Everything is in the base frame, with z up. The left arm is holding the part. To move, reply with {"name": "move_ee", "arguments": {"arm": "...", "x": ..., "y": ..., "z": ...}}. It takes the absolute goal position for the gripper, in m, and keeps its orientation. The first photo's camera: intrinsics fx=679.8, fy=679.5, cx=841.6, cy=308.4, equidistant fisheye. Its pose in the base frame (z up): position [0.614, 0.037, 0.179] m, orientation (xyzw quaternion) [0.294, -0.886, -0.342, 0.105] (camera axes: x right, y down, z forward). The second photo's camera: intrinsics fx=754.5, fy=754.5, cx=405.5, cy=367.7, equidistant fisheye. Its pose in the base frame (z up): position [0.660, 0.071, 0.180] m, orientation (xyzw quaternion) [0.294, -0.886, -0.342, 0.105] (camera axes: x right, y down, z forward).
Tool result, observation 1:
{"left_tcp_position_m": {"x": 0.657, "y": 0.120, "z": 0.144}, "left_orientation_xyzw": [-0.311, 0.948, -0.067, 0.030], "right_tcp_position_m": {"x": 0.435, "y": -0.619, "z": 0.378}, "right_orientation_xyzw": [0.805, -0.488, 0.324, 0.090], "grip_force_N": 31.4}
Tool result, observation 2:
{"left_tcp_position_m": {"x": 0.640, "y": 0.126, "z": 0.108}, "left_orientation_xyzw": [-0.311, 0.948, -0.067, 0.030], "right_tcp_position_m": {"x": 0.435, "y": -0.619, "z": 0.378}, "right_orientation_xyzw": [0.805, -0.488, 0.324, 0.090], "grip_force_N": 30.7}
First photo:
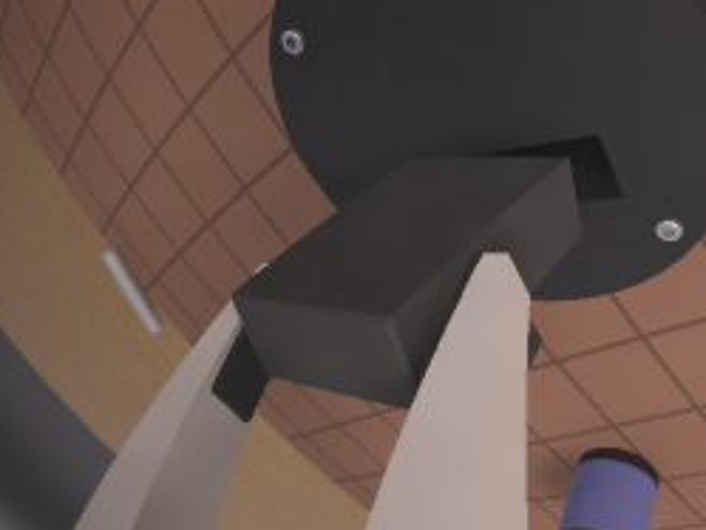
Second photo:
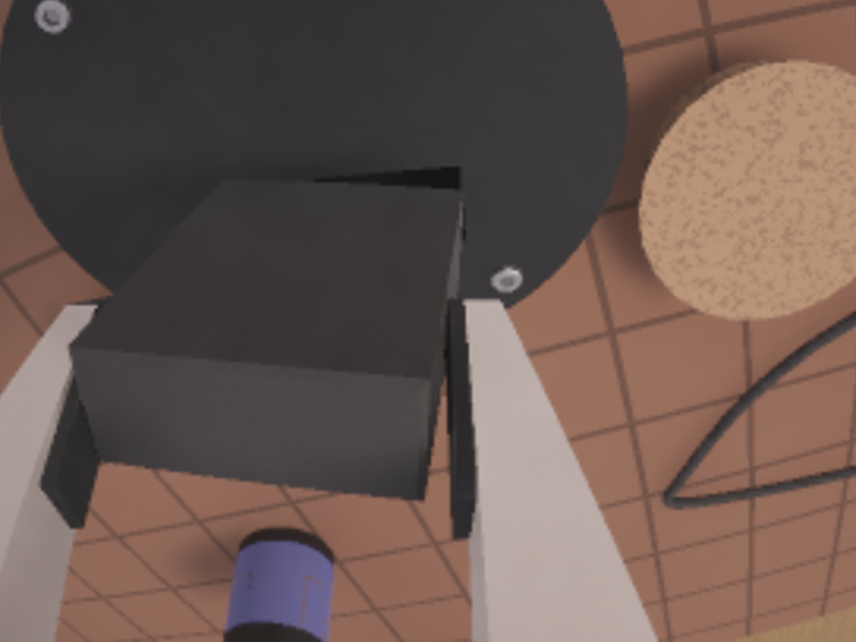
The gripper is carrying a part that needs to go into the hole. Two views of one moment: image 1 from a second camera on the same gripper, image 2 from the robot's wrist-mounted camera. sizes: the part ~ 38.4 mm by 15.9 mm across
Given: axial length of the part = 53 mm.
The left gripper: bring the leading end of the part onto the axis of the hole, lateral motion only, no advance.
{"name": "move_ee", "arguments": {"arm": "left", "x": 0.635, "y": 0.132, "z": 0.107}}
